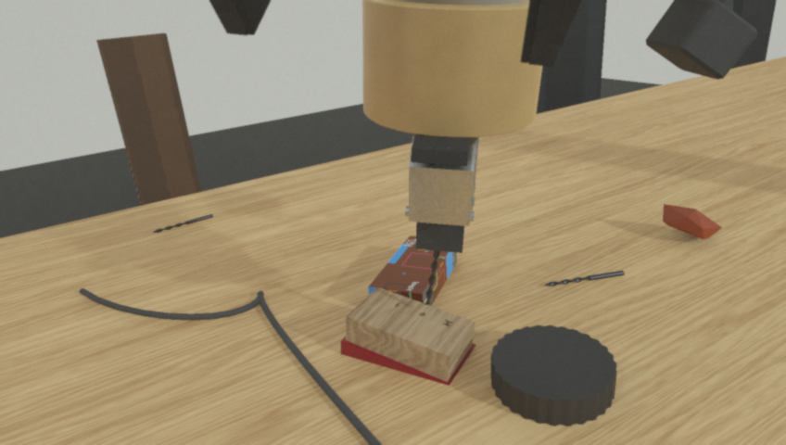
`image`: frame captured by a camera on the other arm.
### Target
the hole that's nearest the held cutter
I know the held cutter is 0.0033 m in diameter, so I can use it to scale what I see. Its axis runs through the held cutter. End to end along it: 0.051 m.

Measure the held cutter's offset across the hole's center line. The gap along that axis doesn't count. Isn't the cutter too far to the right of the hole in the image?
Yes
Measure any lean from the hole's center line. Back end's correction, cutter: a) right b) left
b
